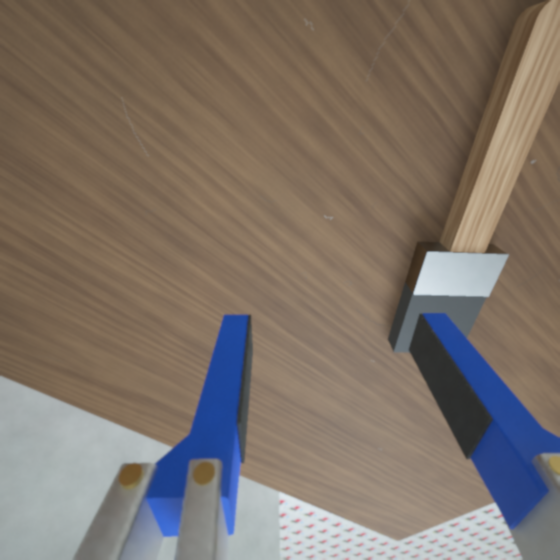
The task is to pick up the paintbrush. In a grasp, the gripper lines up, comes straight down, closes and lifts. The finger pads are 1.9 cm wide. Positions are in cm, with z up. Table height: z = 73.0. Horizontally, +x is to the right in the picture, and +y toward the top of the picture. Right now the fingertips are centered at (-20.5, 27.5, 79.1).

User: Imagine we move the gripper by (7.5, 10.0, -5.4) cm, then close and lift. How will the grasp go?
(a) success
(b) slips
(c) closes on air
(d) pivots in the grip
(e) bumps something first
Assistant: a
